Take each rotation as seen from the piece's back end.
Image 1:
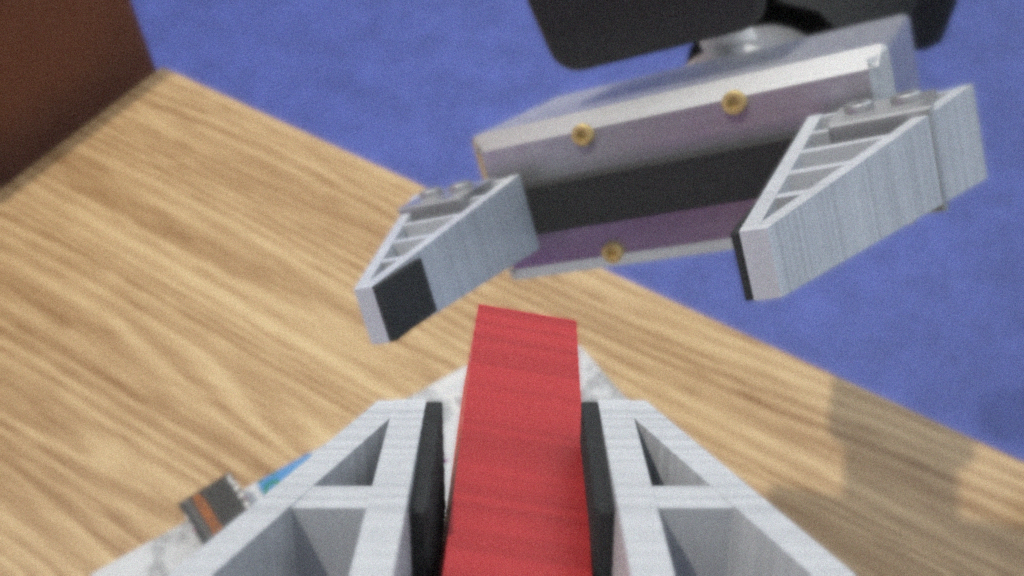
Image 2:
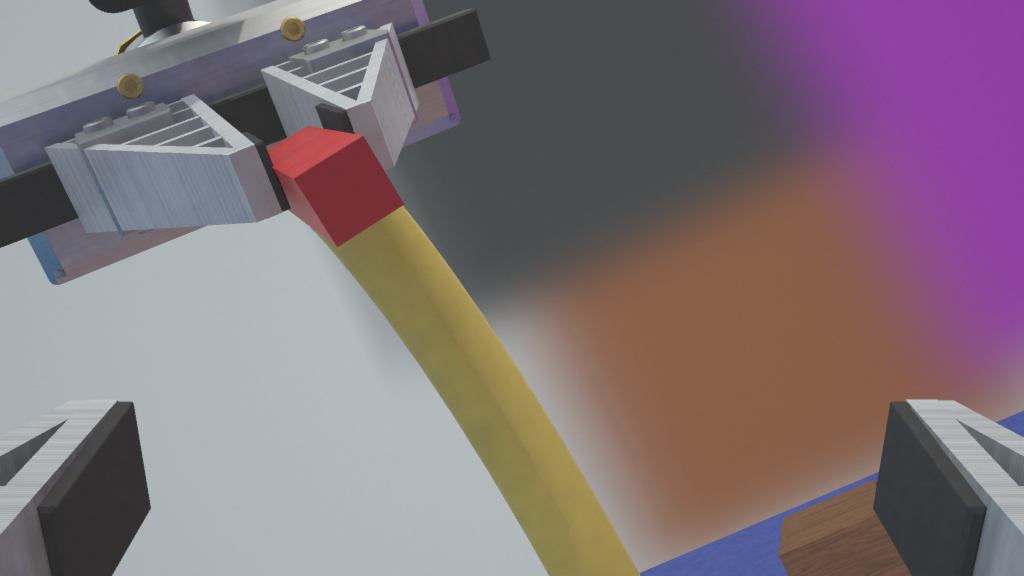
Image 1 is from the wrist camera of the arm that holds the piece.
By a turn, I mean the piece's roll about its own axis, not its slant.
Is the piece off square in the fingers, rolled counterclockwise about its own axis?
No

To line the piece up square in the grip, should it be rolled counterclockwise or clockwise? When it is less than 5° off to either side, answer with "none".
Counterclockwise
